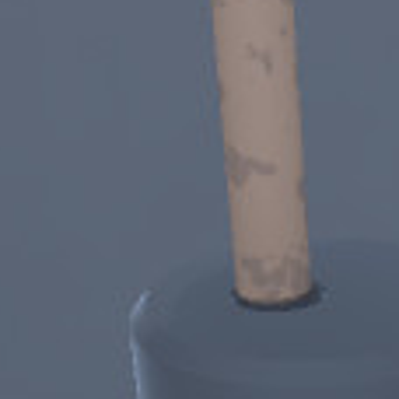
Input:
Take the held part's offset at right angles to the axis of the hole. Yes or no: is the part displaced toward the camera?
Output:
Yes
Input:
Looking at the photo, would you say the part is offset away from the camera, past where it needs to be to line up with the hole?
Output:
No
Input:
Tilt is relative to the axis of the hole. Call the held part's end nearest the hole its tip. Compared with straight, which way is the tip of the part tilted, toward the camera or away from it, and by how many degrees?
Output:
Toward the camera, 5.7°
